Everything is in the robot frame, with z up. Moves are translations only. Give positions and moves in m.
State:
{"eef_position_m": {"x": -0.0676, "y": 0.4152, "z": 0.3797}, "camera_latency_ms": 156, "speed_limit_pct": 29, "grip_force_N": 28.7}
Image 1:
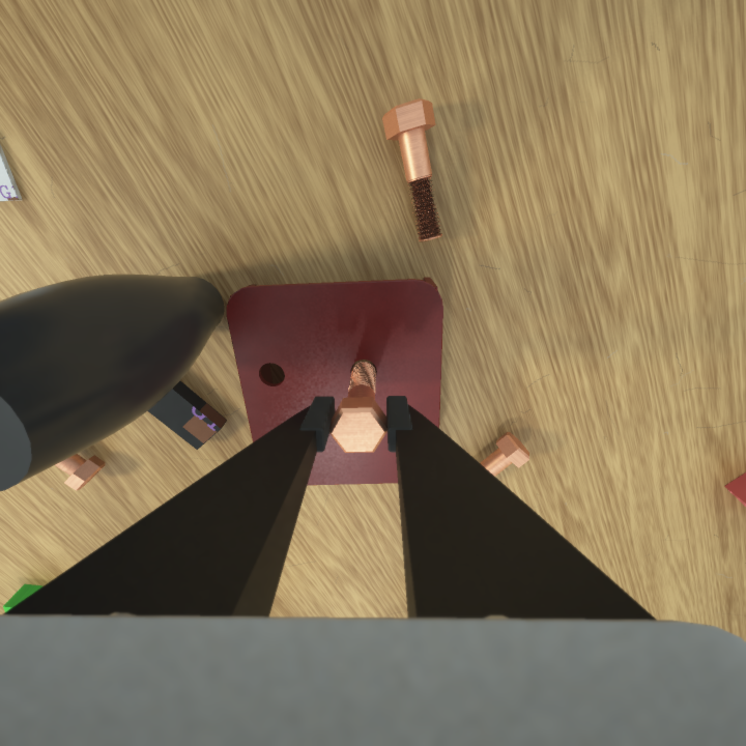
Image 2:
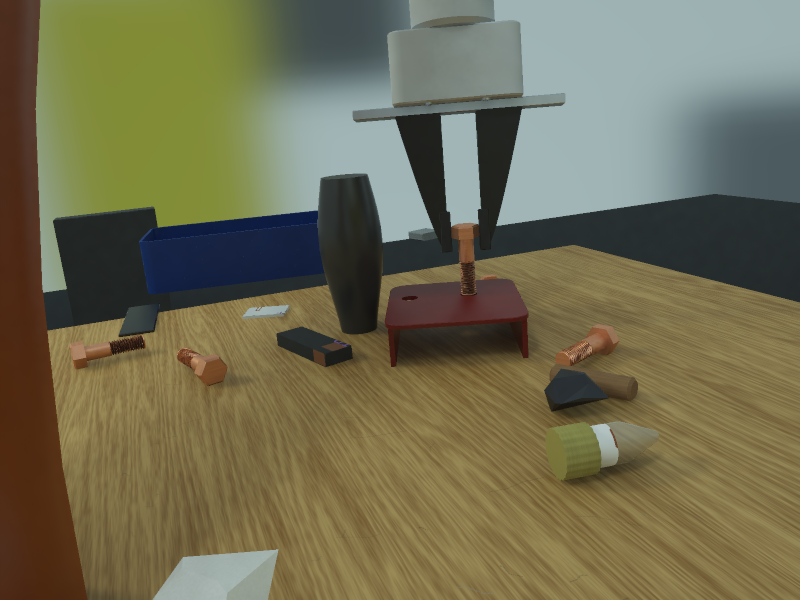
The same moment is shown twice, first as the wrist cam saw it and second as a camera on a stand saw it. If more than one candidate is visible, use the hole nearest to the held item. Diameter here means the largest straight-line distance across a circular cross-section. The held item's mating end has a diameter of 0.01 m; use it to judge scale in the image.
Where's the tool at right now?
{"x": -0.0676, "y": 0.4152, "z": 0.3797}
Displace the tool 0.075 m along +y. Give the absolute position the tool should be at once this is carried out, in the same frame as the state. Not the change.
{"x": -0.0676, "y": 0.4902, "z": 0.3797}
